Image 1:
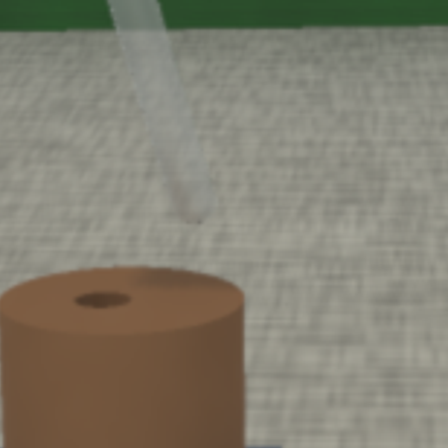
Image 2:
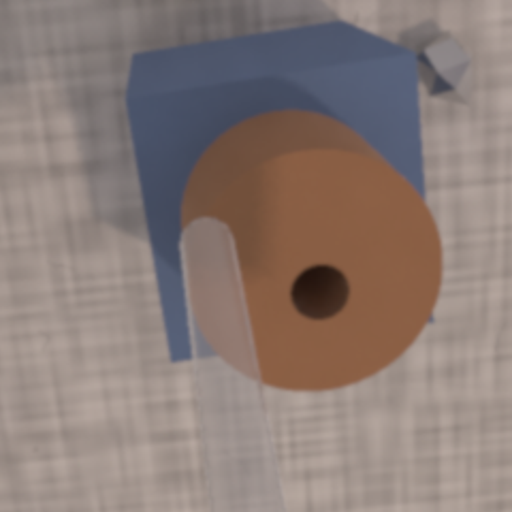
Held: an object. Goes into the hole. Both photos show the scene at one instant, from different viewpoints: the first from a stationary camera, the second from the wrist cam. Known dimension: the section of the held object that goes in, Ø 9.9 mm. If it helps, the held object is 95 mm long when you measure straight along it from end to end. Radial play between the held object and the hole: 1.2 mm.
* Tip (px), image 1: (200, 222)
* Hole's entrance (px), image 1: (102, 299)
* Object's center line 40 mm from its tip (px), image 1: (146, 46)
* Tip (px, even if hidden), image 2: (204, 230)
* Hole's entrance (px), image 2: (320, 292)
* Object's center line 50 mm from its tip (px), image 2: (232, 412)
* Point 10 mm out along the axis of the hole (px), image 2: (328, 310)
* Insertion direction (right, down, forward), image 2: [-0.03, -0.35, 0.93]
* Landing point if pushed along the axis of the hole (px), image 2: (202, 214)
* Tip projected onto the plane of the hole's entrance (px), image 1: (200, 271)
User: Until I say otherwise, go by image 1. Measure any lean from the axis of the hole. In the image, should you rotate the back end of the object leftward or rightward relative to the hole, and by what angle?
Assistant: Rightward, 16.0°
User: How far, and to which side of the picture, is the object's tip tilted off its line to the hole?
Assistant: 16.0° to the right
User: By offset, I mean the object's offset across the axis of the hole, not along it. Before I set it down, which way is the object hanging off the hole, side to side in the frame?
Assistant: Right
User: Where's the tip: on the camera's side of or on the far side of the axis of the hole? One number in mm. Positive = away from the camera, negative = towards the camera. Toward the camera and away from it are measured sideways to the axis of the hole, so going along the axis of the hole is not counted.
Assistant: 20.9
